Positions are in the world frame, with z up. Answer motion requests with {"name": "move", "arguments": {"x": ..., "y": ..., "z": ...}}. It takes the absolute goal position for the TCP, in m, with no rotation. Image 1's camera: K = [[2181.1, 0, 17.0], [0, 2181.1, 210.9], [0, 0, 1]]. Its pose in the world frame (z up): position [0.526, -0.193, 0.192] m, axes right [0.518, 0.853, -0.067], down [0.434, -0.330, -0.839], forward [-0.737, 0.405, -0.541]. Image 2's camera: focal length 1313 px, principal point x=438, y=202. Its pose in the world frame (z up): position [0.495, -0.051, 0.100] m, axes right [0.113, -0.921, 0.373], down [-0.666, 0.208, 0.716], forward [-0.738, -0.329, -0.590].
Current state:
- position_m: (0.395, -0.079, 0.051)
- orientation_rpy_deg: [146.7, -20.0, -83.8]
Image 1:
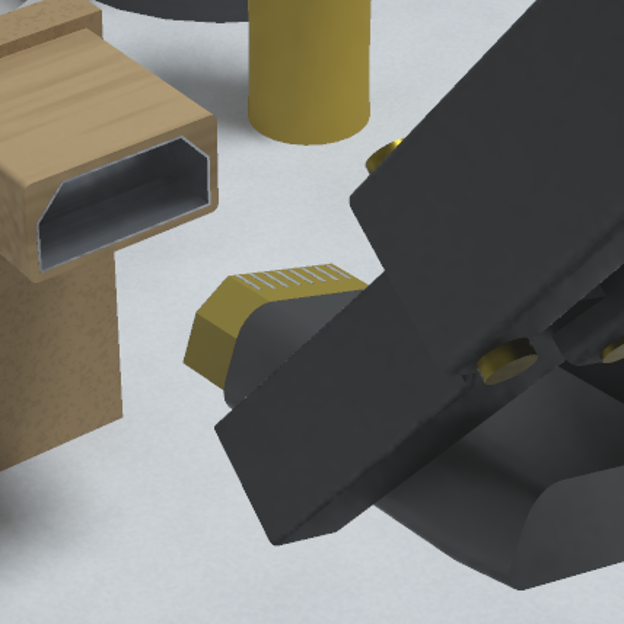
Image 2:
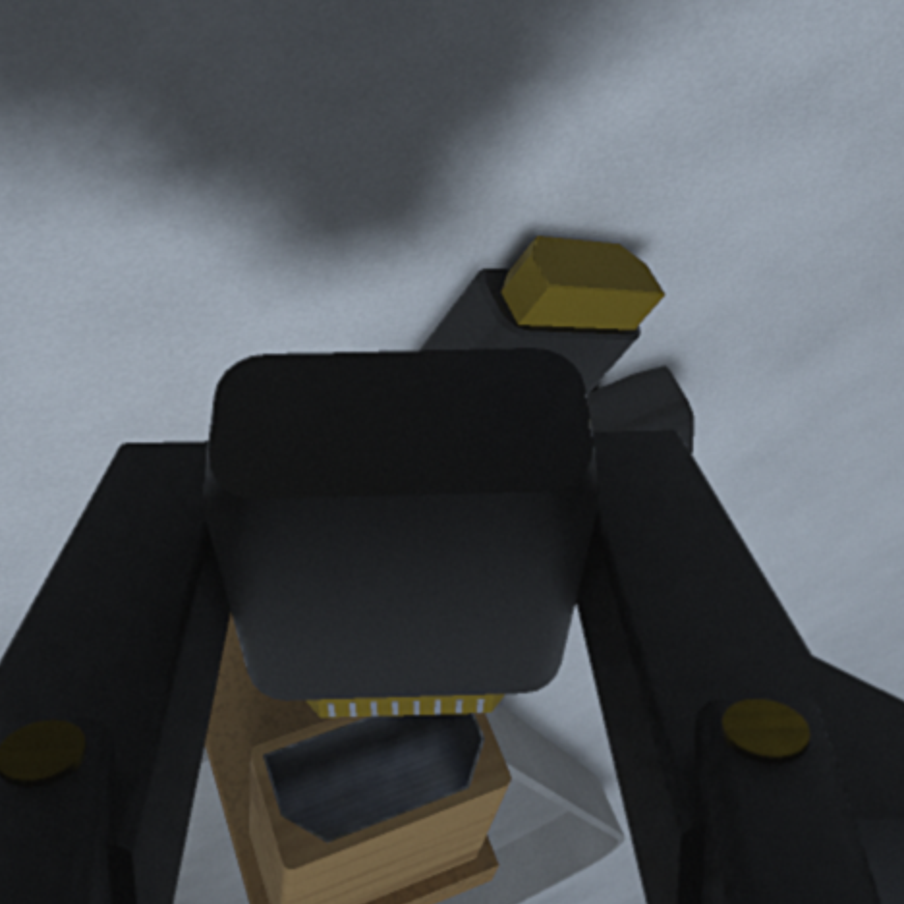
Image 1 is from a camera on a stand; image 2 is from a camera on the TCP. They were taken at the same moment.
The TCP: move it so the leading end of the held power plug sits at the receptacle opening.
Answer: {"name": "move", "arguments": {"x": 0.367, "y": -0.079, "z": 0.051}}

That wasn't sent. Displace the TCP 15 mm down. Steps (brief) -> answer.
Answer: Now at (0.395, -0.079, 0.051)
Move by (0.000, 0.000, -0.015)
x: 0.395 + 0.000 = 0.395
y: -0.079 + 0.000 = -0.079
z: 0.051 - 0.015 = 0.036
Answer: {"name": "move", "arguments": {"x": 0.395, "y": -0.079, "z": 0.036}}
